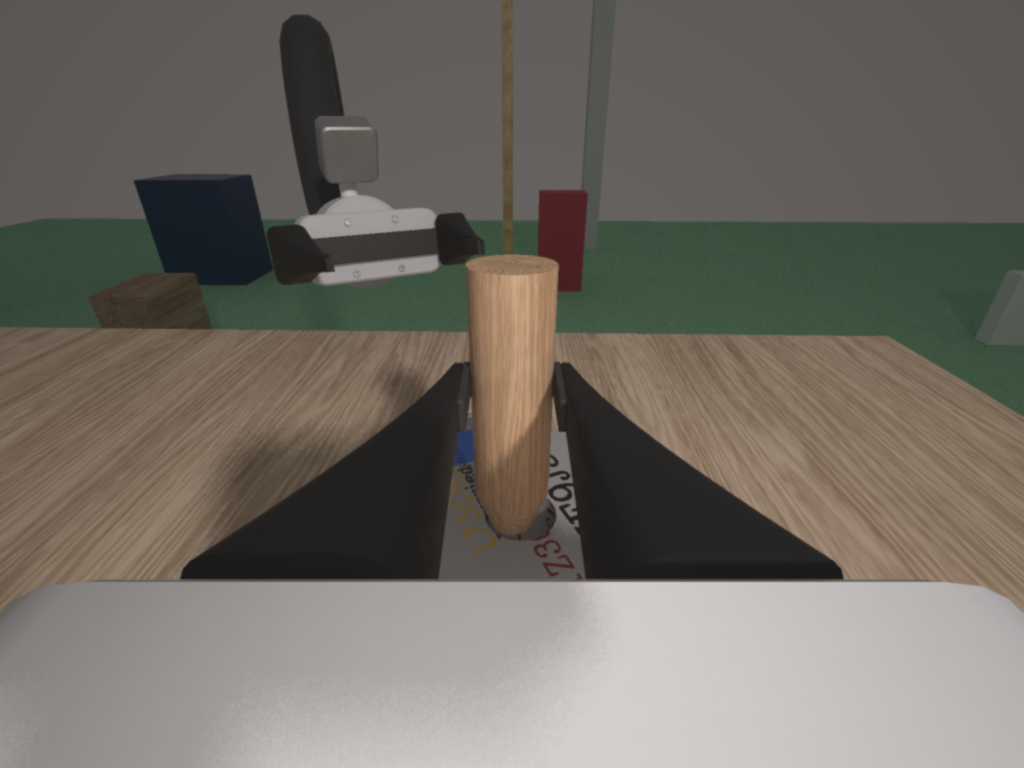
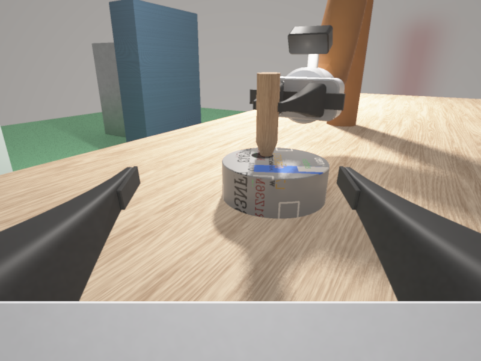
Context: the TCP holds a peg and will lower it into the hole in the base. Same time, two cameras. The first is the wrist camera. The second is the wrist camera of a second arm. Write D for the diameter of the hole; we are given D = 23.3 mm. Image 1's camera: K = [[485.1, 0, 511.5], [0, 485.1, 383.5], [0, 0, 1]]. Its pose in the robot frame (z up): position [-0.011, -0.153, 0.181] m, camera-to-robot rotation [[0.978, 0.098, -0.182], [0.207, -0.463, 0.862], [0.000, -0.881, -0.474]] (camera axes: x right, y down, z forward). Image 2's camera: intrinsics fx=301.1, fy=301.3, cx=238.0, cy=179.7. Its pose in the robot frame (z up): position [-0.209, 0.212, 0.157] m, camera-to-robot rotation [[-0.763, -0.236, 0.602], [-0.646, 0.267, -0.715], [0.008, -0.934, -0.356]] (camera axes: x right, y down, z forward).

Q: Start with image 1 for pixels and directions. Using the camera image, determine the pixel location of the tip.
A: (511, 521)
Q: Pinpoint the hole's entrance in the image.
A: (520, 513)
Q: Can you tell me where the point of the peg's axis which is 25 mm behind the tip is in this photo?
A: (511, 455)
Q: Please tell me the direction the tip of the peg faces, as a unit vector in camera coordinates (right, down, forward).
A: [0.00, 0.90, 0.45]
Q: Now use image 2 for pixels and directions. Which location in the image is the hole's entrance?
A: (262, 155)
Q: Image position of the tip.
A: (266, 154)
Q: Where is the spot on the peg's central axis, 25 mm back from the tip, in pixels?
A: (267, 131)
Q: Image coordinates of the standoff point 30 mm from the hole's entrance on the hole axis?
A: (263, 126)
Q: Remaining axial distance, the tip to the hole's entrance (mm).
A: 0.3 mm
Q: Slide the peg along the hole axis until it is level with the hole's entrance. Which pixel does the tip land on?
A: (266, 154)
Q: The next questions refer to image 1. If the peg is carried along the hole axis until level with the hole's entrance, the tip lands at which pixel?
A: (511, 522)
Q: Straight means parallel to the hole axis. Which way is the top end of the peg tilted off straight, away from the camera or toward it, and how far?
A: Away from the camera, 2 degrees
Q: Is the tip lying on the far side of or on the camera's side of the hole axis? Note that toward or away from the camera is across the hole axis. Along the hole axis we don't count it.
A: camera's side
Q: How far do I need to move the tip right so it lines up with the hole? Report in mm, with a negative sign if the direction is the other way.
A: 2.7
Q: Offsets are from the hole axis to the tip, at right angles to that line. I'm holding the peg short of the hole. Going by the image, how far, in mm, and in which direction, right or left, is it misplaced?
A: 2.7 mm, left
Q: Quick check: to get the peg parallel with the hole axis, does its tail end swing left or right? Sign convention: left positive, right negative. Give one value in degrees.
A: 0
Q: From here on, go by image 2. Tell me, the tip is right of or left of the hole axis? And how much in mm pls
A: right, 4.1 mm
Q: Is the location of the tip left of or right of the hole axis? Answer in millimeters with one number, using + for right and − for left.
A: 4.1
